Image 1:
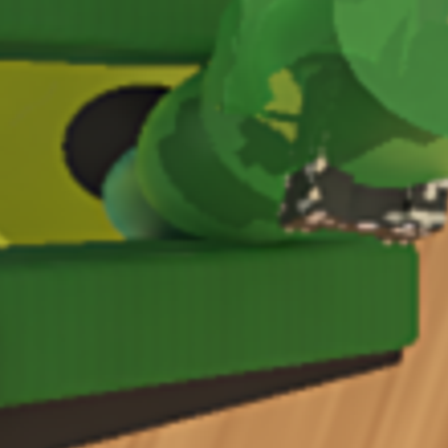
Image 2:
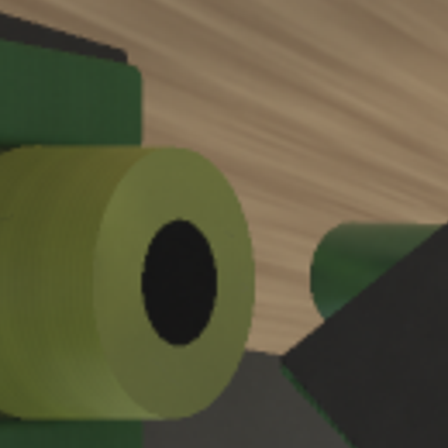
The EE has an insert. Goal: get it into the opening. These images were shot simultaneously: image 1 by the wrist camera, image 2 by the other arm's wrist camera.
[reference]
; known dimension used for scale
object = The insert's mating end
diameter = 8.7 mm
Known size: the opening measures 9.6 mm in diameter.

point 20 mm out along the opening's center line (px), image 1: [215, 156]
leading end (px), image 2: [346, 276]
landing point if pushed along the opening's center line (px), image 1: [148, 191]

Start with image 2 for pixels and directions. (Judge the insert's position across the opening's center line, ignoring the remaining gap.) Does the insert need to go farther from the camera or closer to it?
Closer to the camera, by 3.2 mm.

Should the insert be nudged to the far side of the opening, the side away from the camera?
No
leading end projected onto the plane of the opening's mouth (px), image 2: [205, 275]
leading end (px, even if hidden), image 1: [182, 197]
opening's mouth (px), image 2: [180, 282]
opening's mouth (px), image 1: [147, 147]
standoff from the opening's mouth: 10.4 mm

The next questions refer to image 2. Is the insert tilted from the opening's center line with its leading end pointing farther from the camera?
yes

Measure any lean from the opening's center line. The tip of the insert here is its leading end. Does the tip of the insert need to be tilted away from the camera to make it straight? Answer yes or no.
no
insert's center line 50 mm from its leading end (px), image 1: [400, 71]
